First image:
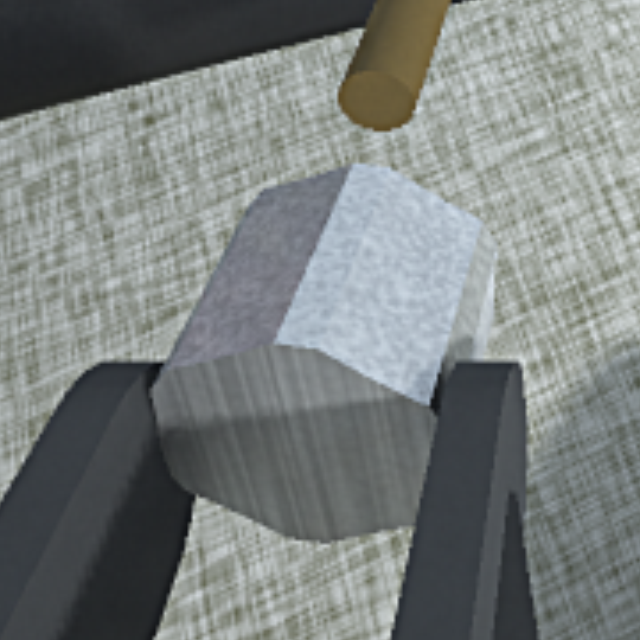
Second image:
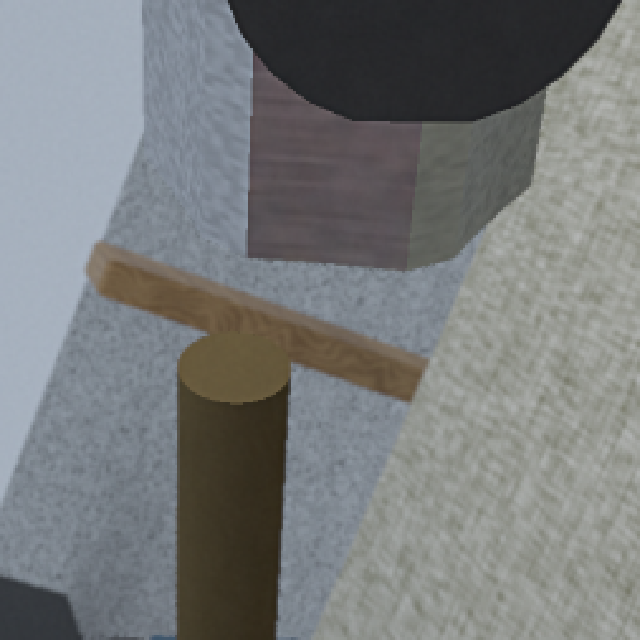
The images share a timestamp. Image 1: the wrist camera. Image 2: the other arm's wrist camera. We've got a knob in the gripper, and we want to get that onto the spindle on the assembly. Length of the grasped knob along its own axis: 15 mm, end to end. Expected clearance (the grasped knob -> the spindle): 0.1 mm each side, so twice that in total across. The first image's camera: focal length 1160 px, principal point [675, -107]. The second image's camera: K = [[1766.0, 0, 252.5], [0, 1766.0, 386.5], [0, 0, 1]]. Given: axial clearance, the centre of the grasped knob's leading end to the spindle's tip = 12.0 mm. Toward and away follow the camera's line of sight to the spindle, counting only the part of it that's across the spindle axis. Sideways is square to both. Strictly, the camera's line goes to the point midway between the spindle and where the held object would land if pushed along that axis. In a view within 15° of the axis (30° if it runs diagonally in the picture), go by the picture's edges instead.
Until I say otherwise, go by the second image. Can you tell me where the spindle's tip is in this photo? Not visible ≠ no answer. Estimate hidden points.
[234, 366]
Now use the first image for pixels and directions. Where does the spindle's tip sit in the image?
[376, 101]
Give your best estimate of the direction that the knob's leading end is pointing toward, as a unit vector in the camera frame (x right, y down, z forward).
[0.07, -0.50, 0.87]
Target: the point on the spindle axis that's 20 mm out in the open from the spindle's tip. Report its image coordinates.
[302, 299]
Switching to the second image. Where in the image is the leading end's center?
[337, 160]
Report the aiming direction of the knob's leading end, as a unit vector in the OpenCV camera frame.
[-0.03, 0.75, 0.66]
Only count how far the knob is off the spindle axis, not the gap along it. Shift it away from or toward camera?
Toward
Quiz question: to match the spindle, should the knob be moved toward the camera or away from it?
Toward it
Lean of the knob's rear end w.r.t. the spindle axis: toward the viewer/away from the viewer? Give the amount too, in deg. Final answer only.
Toward, 2.6°
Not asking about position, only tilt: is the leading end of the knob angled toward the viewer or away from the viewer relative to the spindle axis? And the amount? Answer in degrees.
Away, 2.6°
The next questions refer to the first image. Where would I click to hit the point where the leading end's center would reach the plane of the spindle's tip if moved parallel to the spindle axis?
[409, 149]
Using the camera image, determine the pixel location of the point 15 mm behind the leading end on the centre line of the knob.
[304, 444]
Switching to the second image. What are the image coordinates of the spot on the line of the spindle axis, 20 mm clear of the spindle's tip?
[244, 38]
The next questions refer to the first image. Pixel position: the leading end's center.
[374, 260]
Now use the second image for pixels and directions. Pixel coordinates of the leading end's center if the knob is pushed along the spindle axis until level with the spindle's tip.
[324, 343]
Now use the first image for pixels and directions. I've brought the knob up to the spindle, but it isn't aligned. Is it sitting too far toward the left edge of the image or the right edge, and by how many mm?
The right edge, 3.8 mm
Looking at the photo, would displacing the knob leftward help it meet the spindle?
Yes
